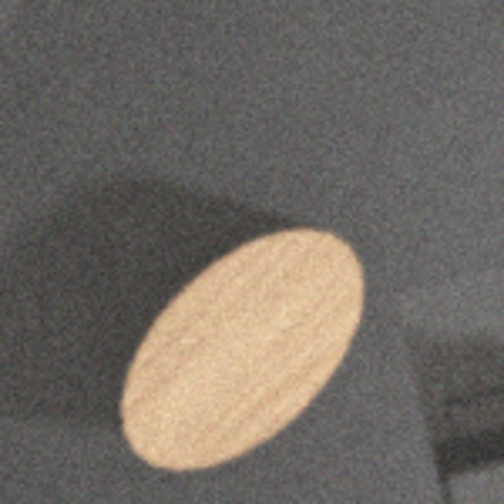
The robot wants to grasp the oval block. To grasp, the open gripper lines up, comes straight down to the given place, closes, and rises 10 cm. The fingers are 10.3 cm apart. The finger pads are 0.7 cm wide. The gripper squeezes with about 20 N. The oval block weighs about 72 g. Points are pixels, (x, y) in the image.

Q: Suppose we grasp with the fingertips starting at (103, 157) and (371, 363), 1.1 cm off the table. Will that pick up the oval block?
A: Yes
